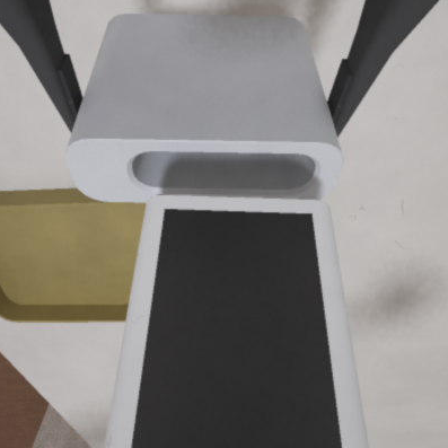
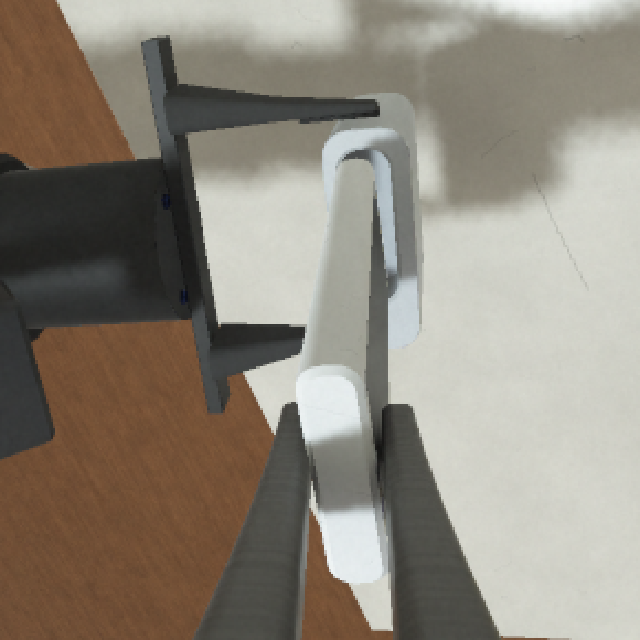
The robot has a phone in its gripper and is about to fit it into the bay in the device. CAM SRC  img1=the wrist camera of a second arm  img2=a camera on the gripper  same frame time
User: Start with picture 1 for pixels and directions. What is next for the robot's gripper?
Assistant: Swing the phone's back end 3° right and 3° closer to the camera, pivoting on its leading end. Twist it 2° clockwise, as seen from its back end. Shift the phone 3.2 mm left. Then slide it straight in.
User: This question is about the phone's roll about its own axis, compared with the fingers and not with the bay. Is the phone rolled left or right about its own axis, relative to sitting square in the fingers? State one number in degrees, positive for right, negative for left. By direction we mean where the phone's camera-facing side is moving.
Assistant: -8
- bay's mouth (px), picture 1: (223, 174)
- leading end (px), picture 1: (236, 205)
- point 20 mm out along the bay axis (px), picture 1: (225, 239)
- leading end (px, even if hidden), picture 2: (363, 231)
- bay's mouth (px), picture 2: (369, 229)
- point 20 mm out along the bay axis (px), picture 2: (364, 252)
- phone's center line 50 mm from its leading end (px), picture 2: (357, 307)
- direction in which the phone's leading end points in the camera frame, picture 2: [0.11, -0.43, 0.90]
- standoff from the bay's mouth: 10.7 mm
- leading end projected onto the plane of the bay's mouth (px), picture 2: (365, 220)
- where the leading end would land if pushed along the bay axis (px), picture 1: (235, 172)
